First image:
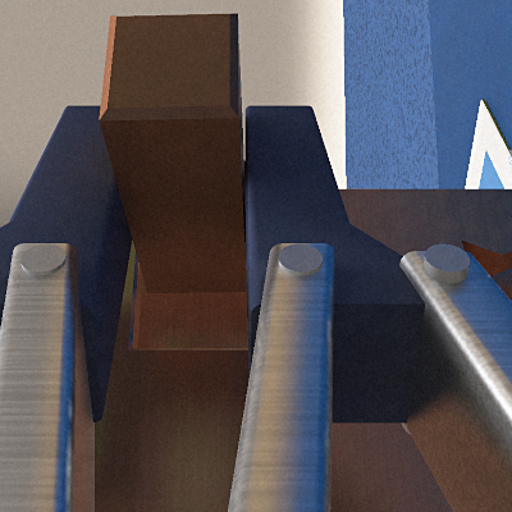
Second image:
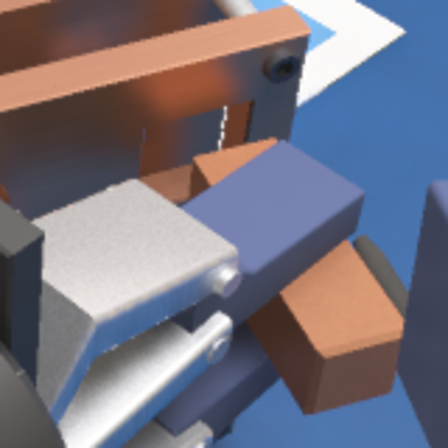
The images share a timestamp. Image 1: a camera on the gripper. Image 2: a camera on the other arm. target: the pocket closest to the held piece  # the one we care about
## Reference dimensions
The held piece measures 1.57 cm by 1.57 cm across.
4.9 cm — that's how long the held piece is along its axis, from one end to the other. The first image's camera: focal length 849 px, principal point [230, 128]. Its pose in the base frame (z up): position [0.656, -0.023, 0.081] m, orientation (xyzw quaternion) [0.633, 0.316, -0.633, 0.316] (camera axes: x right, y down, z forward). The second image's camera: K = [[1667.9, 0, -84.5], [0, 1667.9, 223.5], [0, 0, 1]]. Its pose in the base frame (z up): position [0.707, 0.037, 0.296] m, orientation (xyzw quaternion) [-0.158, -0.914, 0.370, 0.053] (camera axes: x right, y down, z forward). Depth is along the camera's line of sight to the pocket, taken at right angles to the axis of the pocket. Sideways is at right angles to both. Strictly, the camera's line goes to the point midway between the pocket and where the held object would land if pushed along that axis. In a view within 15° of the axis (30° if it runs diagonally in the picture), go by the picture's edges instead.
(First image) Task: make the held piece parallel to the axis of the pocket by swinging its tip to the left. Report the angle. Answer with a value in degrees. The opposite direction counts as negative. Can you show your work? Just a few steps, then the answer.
Tip at [198, 250]
30 mm back along its center line: [184, 149]
If it were straight, that would be at [192, 142]
The difference has a component of 8.6 px to the left
At about 7.44 px/mm, that's 8.6 / 7.44 = 1.2 mm
Its tail end leans asin(1.2 / 30) = 2° that way, so its tip points to the right
=> +2

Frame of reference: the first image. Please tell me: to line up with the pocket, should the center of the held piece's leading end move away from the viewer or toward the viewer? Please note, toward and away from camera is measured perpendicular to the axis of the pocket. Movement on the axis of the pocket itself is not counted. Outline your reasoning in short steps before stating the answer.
The first image: tip at [198, 250], pocket at [197, 288]
The second image: tip at [227, 176], pocket at [193, 158]
Let g be the gap along the axis, d the offset away from the first image's camera, and s the offset to the right in the first image
s ≈ 0.6 mm
In the first image it looks 6.0 mm out along the axis: 0.44 g + 0.9 d = 6.0
In the second image it looks 6.1 mm out along the axis: 0.78 g + 0.25 d + 0.57 s = 6.1
Solving: g = 6.2 mm, d = 3.6 mm
=> Toward

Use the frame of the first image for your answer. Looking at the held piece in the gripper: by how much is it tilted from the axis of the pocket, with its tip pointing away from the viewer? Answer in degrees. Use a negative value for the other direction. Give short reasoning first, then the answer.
If it were straight, the held piece would be seen about 29° from end-on
It's seen about 27° from end-on
Its tail end leans 29 - 27 = 2° toward the viewer, so its tip points away from the viewer
=> +2

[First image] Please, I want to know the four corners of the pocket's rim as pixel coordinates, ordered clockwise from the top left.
[140, 234], [257, 234], [260, 346], [132, 346]

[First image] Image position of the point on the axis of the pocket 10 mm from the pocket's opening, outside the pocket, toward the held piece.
[195, 259]

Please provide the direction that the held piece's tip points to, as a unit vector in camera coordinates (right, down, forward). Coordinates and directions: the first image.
[0.04, 0.57, 0.82]

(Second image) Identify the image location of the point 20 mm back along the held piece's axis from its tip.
[277, 252]

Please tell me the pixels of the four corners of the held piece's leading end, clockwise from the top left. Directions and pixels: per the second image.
[195, 156], [267, 139], [258, 196], [188, 213]

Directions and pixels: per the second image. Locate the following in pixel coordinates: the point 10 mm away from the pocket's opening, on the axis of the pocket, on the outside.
[218, 195]

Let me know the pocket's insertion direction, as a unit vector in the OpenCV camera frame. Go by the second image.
[-0.33, -0.68, 0.66]

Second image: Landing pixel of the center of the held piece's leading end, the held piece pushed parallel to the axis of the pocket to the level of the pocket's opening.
[211, 154]

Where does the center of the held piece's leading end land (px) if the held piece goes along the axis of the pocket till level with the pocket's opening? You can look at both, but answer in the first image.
[199, 268]

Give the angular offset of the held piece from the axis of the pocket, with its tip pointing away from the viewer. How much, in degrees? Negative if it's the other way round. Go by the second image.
+3

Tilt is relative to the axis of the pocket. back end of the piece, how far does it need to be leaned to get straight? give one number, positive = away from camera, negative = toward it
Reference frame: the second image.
+3°
